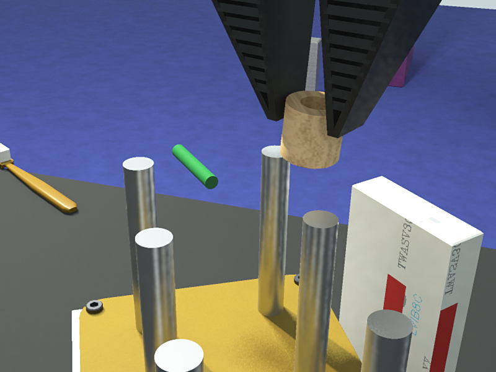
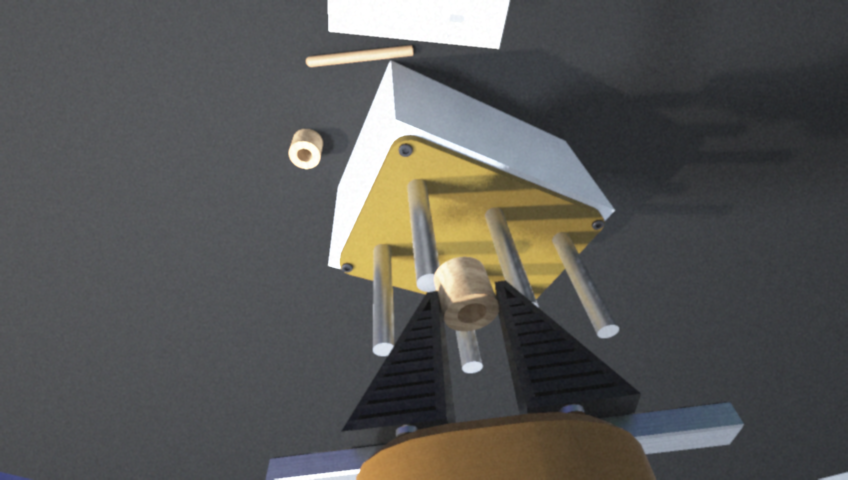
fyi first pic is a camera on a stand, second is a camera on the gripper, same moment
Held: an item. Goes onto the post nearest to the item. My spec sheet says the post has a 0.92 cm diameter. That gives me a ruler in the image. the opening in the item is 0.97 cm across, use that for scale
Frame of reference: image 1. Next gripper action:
Tilt the item's rear end 4° left and 3° to the far side, pivoting on its leading end. Shift the item 10 mm left and 4 mm to the far side. Then guide it straight on.
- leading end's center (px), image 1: (309, 154)
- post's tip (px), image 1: (276, 151)
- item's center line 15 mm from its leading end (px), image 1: (315, 109)
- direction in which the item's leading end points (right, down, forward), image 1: [-0.08, 0.86, 0.51]
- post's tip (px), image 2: (429, 283)
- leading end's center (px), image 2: (459, 275)
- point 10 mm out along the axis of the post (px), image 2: (432, 304)
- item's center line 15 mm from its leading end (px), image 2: (470, 308)
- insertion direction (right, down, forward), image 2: [-0.09, -0.65, 0.75]
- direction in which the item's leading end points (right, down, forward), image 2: [-0.17, -0.64, 0.75]
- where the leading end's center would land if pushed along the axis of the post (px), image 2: (458, 272)
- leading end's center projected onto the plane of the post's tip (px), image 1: (309, 158)

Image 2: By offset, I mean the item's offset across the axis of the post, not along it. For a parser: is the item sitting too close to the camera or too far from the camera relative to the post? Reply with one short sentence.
It is too close to the camera.
